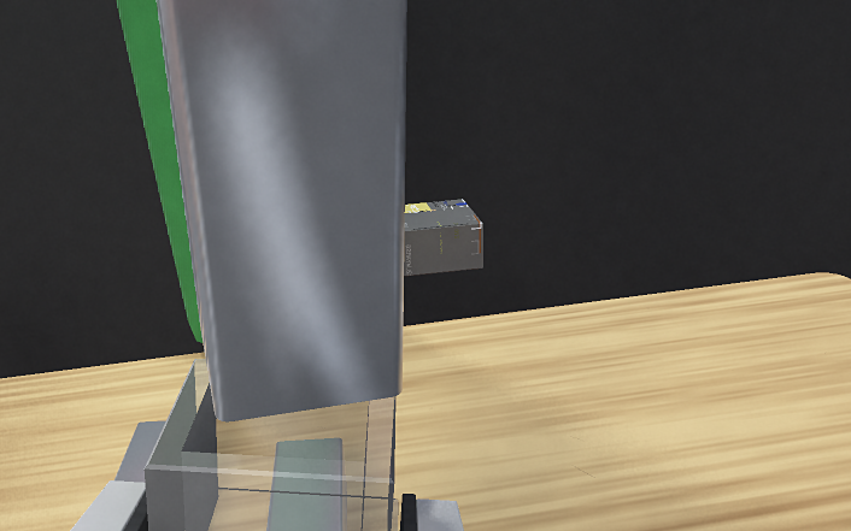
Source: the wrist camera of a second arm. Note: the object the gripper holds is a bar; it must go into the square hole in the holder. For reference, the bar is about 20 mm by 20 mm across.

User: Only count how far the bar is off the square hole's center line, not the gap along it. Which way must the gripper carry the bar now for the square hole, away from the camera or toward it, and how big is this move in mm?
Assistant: Away from the camera, 4.1 mm.

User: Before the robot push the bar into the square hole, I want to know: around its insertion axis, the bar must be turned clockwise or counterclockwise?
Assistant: Clockwise

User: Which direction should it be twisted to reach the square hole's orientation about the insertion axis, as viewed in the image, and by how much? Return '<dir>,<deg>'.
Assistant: clockwise,15.4

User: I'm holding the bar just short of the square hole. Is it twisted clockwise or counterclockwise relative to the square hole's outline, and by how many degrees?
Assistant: Counterclockwise, 15.4 degrees.

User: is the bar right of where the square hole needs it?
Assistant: yes

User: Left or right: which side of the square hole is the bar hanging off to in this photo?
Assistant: right

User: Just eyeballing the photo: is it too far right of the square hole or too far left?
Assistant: It's too far right.

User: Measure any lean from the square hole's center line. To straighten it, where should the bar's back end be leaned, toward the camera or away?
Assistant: It should be leaned away from the camera.

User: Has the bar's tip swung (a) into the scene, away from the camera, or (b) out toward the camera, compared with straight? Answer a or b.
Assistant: a

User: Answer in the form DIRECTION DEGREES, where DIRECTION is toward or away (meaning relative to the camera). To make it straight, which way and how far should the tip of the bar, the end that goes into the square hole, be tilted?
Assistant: toward 8.8

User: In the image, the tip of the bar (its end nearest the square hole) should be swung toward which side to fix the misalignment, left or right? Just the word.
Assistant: left
